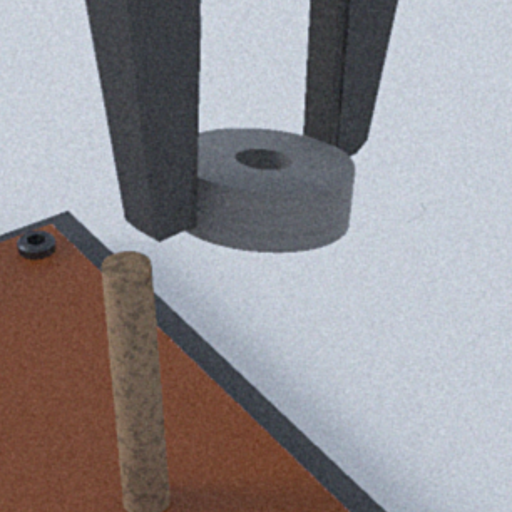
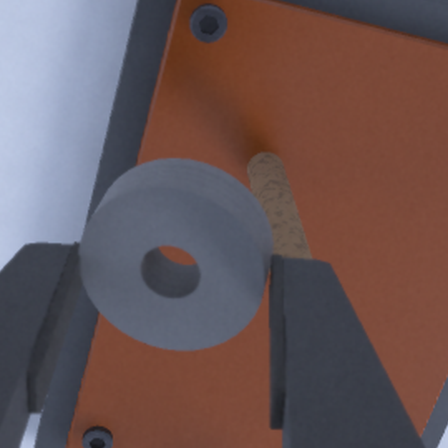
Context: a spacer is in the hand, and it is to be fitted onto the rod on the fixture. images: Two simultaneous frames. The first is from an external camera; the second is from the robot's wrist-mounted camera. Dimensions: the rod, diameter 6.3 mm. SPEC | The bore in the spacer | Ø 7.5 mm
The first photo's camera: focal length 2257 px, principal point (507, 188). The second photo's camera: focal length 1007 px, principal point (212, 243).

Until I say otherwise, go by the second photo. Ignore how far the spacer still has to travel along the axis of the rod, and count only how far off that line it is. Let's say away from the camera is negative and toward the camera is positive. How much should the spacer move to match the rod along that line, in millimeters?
-11.1 mm
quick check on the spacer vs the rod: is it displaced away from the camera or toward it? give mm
toward the camera, 11.1 mm
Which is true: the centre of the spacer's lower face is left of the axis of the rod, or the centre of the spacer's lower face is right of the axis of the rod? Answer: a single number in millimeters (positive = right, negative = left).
-13.6
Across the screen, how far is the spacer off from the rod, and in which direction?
13.6 mm to the left
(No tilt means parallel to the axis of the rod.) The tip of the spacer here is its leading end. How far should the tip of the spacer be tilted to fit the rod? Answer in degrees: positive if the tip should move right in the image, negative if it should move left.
-14°
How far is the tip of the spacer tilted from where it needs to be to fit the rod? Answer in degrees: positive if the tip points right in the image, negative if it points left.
+14°
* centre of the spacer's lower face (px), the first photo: (258, 218)
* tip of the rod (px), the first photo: (126, 265)
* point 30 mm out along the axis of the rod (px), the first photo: (109, 59)
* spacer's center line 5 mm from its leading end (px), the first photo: (262, 181)
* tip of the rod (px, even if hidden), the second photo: (295, 283)
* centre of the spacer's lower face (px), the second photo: (184, 239)
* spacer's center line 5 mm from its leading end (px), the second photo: (175, 259)
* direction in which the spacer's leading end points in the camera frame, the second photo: [0.18, -0.50, 0.85]
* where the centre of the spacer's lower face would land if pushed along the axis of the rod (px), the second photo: (183, 229)
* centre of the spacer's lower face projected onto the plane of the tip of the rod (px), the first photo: (259, 237)
